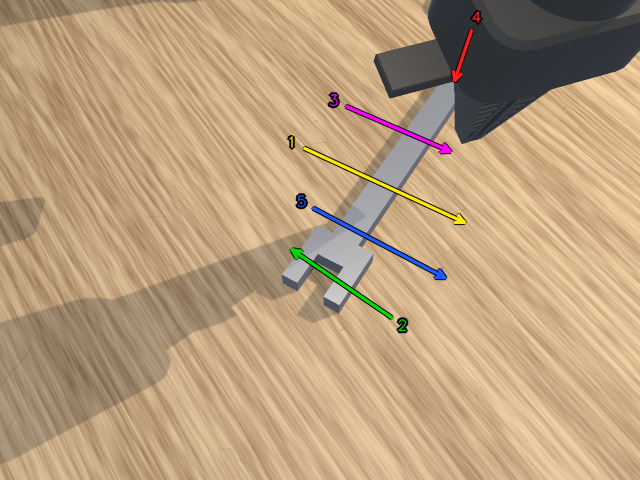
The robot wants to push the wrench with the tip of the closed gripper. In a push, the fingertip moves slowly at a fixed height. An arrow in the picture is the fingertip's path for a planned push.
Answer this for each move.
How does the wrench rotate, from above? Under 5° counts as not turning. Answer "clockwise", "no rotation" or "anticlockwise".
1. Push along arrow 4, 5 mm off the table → no rotation
